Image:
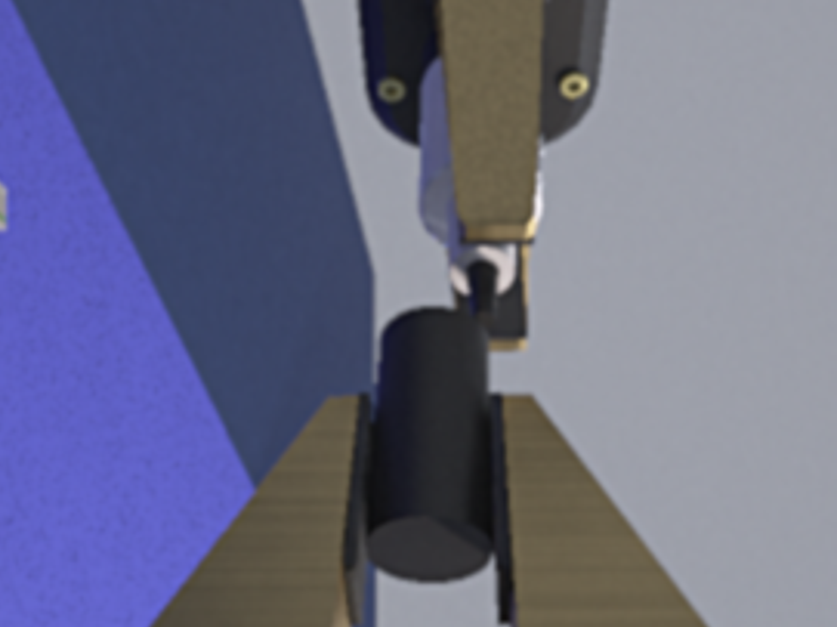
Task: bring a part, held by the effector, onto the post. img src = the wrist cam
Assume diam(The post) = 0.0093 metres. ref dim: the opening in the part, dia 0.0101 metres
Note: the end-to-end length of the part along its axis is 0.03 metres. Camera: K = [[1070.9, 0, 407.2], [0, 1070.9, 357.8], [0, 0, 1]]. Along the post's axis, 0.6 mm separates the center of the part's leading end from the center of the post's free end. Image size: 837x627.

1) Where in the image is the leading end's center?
(433, 342)
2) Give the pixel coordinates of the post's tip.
(483, 320)
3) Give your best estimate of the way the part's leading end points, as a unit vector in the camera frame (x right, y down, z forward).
[0.03, -0.75, 0.66]
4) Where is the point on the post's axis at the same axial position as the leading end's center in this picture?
(484, 323)
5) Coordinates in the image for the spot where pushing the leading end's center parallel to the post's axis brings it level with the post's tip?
(433, 338)
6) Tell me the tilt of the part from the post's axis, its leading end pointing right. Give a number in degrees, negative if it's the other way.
1
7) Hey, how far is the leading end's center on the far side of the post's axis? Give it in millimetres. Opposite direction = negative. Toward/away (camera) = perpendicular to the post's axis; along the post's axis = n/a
3
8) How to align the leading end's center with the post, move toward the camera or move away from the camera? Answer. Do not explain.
Toward
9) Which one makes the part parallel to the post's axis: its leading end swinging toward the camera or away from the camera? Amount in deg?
4° away
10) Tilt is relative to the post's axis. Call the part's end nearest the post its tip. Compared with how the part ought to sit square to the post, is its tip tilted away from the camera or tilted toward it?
Toward it
